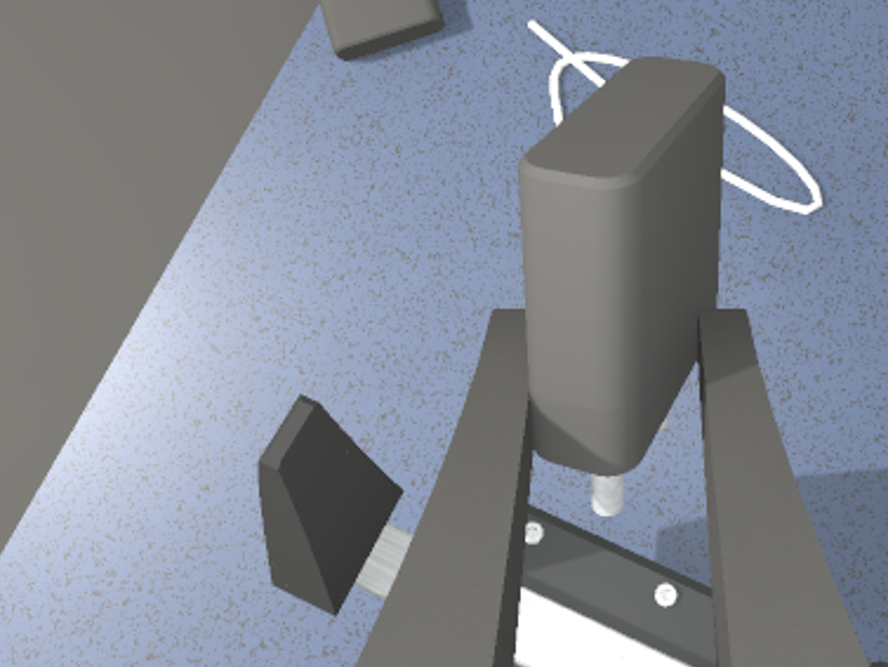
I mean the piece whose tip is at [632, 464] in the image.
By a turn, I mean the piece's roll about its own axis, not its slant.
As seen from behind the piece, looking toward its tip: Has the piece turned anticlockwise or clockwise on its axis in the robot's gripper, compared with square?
clockwise

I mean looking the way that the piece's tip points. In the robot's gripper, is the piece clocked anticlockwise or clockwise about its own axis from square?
clockwise
